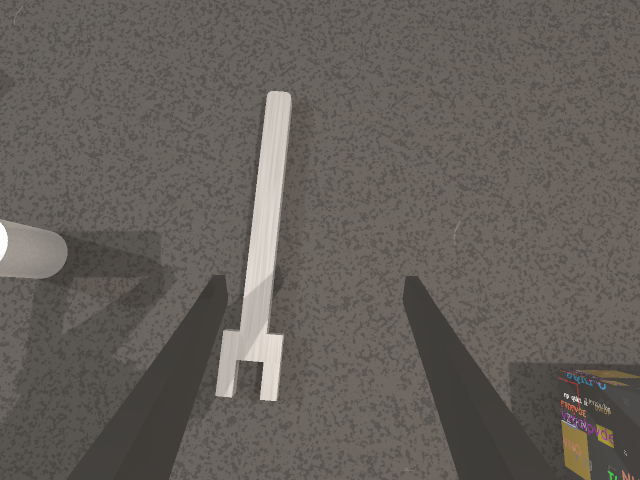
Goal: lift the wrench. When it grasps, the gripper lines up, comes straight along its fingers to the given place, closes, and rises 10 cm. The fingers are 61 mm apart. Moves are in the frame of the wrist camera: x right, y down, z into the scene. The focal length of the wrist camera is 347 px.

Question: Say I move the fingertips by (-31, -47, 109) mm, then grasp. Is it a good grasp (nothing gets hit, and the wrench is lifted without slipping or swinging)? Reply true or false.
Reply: true

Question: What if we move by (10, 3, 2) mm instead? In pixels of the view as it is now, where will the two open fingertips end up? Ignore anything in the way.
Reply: (256, 293) and (430, 294)

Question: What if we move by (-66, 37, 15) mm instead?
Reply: (65, 378) and (224, 378)
